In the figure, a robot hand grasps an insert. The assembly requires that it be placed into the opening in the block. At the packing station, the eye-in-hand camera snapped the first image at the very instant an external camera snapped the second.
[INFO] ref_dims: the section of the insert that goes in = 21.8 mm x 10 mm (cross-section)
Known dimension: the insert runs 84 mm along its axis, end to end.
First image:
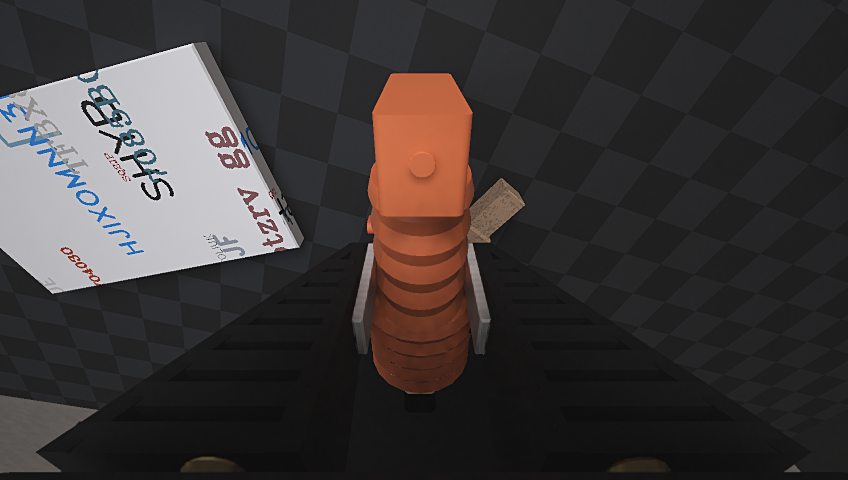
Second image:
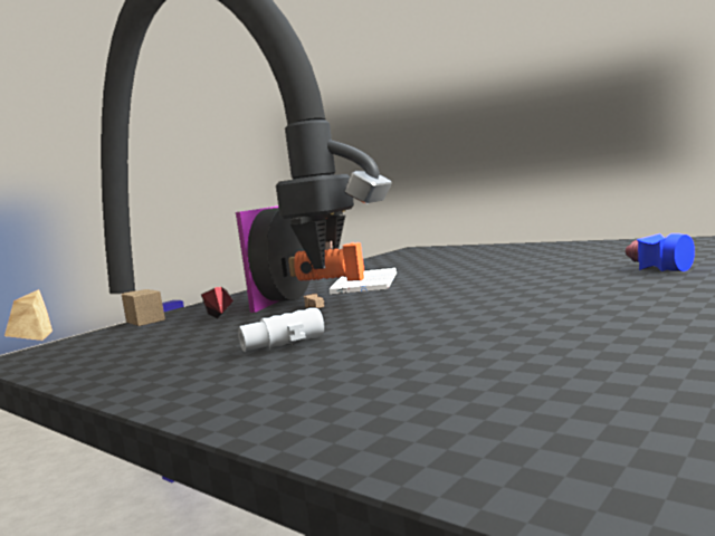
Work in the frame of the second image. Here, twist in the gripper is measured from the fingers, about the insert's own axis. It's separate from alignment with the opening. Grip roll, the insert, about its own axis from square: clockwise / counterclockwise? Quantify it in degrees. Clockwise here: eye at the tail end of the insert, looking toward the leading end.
0 degrees
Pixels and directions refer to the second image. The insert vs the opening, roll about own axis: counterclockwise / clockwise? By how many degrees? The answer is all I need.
0 degrees
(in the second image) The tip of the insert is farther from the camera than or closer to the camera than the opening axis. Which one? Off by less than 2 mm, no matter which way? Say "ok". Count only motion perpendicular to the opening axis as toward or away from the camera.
ok
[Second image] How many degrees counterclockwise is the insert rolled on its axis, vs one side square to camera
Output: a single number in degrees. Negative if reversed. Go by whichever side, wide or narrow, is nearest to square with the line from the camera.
8
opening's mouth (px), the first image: [419, 380]
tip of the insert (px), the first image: [420, 363]
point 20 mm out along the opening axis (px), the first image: [420, 342]
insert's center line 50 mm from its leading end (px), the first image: [420, 237]
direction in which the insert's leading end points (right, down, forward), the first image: [0.00, 0.83, 0.55]
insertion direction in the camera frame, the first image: [0.00, 0.83, 0.55]
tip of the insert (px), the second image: [291, 266]
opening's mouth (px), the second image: [284, 267]
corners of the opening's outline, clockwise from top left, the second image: [280, 258], [285, 257], [287, 276], [283, 277]
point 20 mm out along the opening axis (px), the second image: [300, 266]
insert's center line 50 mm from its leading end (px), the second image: [331, 263]
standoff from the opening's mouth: 9.2 mm
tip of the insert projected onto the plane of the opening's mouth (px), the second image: [284, 267]
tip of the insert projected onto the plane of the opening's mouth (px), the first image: [419, 380]
